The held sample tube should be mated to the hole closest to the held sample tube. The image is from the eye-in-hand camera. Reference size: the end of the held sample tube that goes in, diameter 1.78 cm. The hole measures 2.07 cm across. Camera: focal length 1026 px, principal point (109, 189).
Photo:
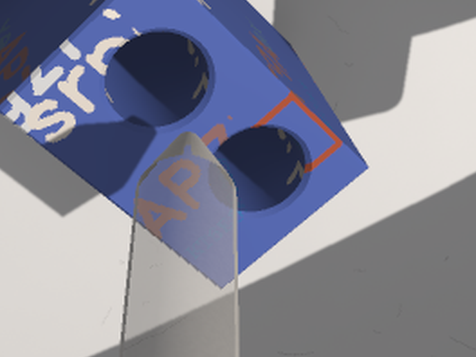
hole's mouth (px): (157, 82)
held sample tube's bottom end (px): (188, 141)
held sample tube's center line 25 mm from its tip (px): (184, 229)
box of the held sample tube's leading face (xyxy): [176, 131, 199, 150]
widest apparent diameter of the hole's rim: 107 px
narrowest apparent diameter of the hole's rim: 94 px
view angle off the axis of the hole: 27°
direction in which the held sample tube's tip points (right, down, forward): [0.08, -0.64, 0.77]
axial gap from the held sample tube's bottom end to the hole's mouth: 11.7 mm
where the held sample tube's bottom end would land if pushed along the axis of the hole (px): (177, 112)
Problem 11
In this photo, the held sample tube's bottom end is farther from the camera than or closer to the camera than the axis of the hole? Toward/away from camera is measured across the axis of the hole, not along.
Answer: farther
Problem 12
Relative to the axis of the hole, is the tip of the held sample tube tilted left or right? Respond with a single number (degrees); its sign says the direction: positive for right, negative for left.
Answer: 13
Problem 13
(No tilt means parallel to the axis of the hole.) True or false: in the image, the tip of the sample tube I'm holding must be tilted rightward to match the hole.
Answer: False
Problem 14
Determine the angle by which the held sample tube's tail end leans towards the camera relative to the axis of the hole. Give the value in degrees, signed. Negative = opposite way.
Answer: -4
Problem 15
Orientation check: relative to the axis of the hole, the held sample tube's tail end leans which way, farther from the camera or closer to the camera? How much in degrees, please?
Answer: 4° farther
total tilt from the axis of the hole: 14°
